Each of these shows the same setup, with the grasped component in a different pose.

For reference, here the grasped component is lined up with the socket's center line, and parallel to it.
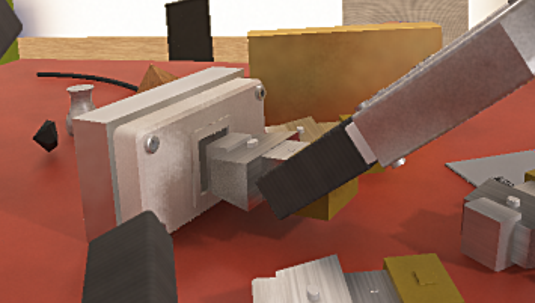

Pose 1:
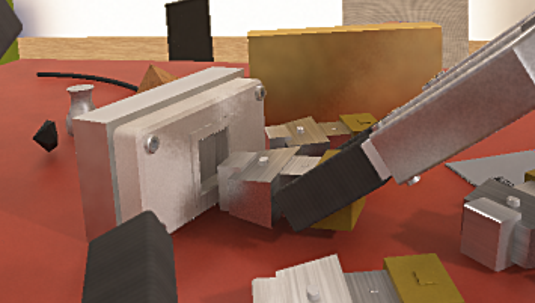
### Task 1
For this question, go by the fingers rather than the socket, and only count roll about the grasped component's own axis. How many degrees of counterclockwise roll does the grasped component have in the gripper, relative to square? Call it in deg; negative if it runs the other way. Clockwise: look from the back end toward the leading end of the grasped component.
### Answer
0.0

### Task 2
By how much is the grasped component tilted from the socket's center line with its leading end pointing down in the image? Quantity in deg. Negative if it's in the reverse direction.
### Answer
4.6
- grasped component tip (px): (226, 180)

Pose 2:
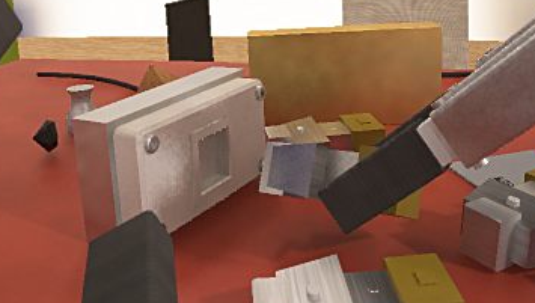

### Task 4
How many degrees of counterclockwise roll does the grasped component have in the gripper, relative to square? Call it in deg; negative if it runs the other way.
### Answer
-25.7

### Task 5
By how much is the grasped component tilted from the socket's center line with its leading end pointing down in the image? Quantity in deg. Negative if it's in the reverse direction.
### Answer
1.3
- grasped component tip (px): (273, 169)

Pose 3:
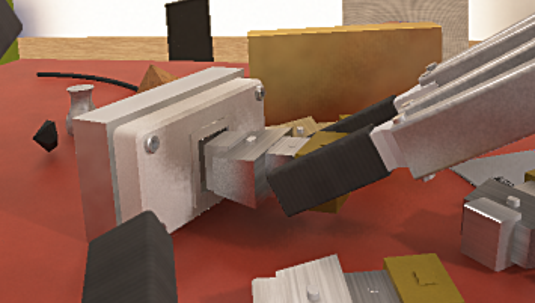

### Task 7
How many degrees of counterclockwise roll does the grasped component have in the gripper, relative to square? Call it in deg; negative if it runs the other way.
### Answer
-0.5

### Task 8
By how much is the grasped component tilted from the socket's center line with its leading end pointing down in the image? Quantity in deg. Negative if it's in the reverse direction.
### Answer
2.8
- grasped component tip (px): (214, 159)

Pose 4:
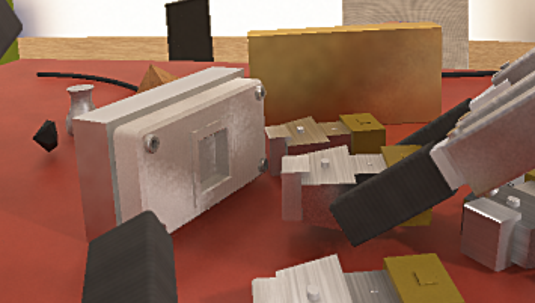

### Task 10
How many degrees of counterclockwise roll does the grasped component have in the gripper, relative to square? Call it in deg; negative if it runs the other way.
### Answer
-1.6

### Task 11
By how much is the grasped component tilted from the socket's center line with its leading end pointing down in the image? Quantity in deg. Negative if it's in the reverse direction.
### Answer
10.2
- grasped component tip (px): (282, 187)

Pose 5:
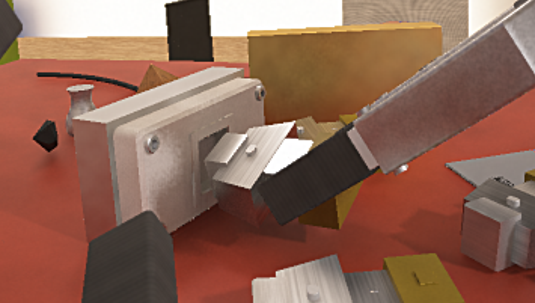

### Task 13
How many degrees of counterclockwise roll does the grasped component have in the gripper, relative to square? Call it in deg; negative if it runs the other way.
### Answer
18.0

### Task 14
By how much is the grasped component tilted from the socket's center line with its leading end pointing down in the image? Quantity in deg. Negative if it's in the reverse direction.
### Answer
1.2
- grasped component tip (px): (219, 165)

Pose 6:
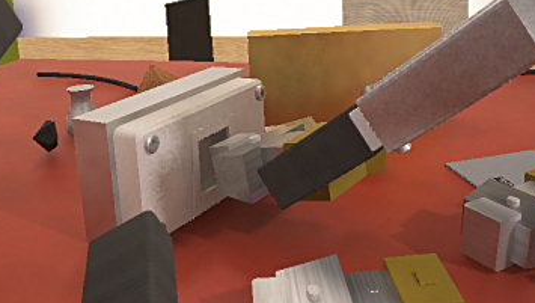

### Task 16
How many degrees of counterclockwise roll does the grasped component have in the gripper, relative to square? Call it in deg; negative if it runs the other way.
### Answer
-0.5

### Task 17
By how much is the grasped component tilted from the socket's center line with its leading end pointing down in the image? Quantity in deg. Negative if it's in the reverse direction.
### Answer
7.9
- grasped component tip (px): (227, 162)
